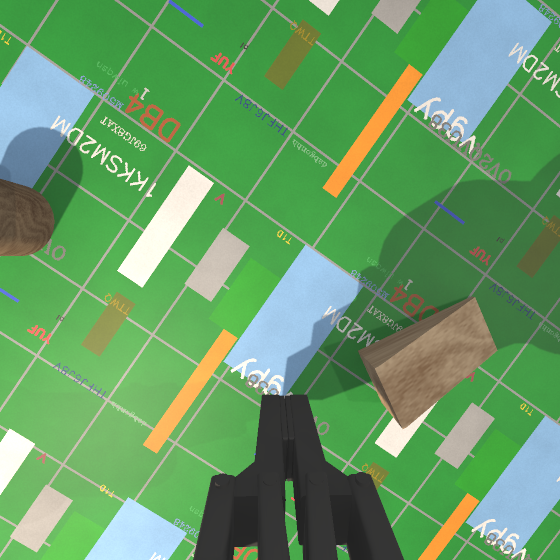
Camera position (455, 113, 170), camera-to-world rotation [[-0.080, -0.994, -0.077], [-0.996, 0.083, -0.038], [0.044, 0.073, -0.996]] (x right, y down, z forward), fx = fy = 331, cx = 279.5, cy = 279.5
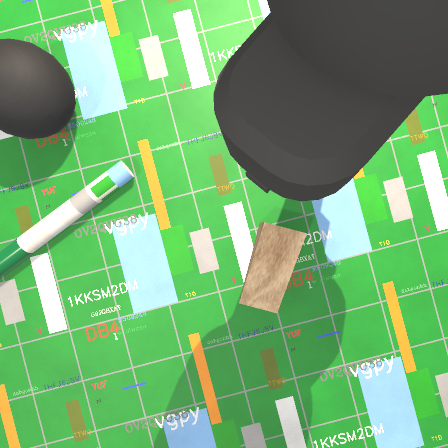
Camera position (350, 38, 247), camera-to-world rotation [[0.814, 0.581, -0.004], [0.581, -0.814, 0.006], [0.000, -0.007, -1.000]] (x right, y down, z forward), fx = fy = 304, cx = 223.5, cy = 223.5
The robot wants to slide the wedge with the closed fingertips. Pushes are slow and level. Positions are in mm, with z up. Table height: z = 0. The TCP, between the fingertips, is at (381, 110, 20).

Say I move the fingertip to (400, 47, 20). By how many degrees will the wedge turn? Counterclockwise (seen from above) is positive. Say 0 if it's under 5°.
-27

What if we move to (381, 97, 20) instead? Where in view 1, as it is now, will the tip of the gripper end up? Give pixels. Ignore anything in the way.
(311, 411)

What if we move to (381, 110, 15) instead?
(283, 409)
